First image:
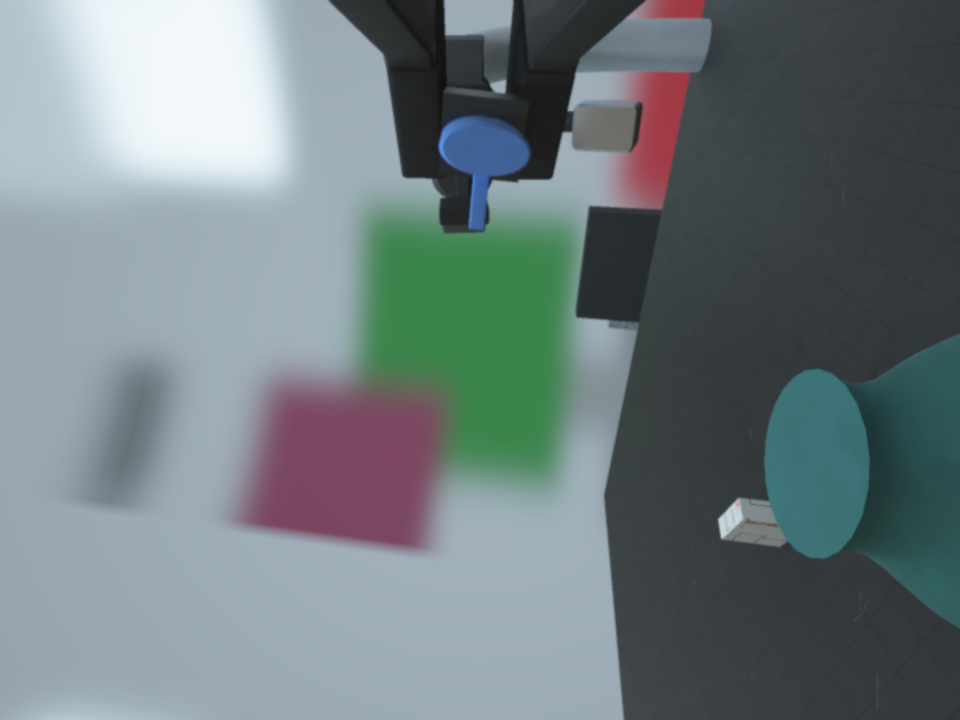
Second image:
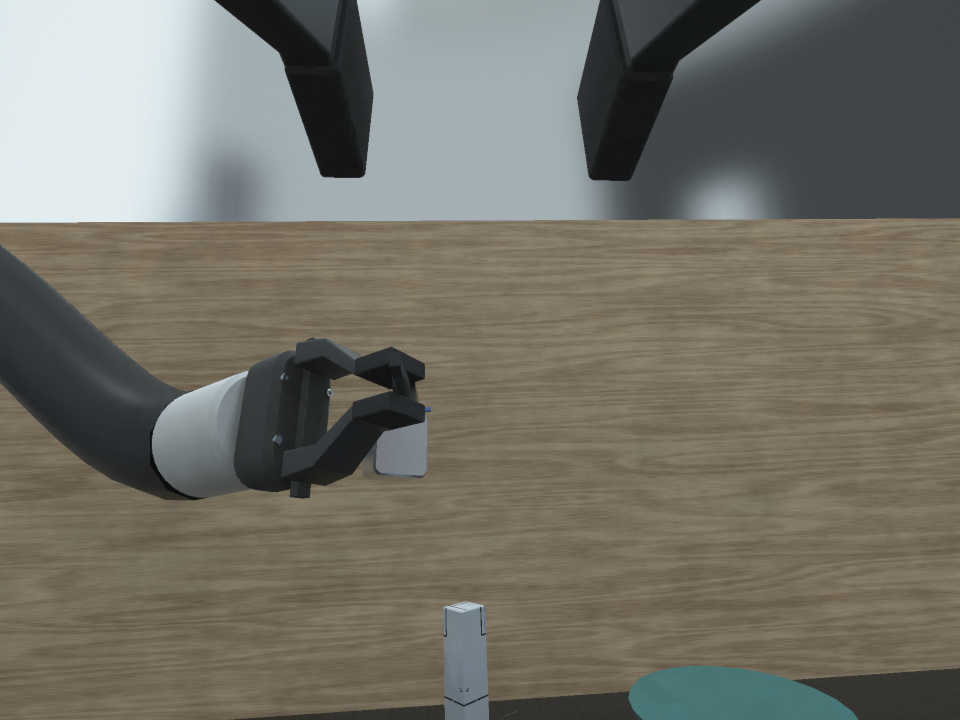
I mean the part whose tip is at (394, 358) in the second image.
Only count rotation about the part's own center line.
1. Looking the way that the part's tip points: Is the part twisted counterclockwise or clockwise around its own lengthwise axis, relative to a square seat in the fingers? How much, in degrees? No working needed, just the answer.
Clockwise, 5°

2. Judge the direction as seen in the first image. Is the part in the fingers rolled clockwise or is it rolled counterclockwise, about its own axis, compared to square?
Clockwise

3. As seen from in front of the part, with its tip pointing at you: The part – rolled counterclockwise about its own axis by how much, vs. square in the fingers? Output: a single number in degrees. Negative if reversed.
5

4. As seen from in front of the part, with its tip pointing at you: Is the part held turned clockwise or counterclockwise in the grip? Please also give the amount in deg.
Counterclockwise, 5°
